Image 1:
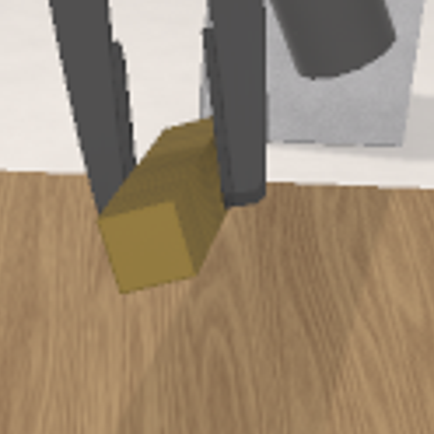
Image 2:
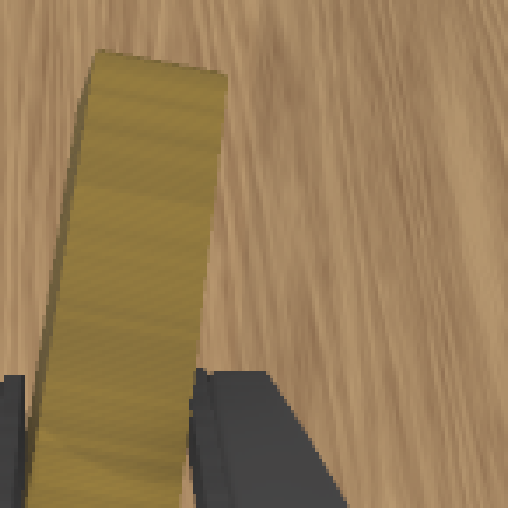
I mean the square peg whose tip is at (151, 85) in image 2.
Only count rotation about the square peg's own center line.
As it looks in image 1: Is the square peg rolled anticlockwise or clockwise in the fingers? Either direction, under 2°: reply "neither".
Anticlockwise
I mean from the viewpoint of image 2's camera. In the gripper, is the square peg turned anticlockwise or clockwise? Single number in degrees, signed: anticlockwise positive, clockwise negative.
-9
